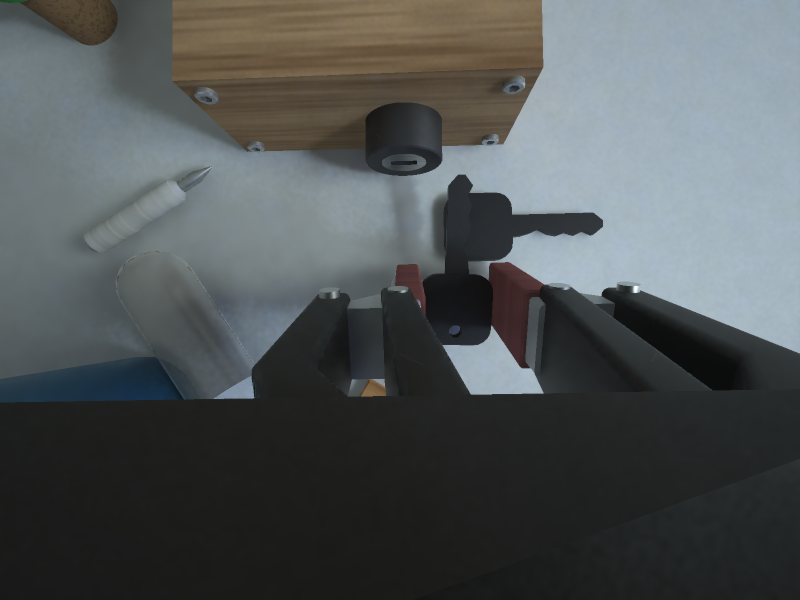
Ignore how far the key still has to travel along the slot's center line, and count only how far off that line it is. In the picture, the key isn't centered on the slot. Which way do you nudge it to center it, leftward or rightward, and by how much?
Leftward, 17.0 mm

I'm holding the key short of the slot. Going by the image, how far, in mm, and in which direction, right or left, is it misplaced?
17.0 mm, right

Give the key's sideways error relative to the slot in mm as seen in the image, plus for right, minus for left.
+17.0 mm

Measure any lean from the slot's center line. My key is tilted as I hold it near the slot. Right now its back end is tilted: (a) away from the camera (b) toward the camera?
a

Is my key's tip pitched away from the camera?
No.

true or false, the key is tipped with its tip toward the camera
true

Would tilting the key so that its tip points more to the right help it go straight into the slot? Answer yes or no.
no

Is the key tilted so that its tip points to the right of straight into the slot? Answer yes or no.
yes
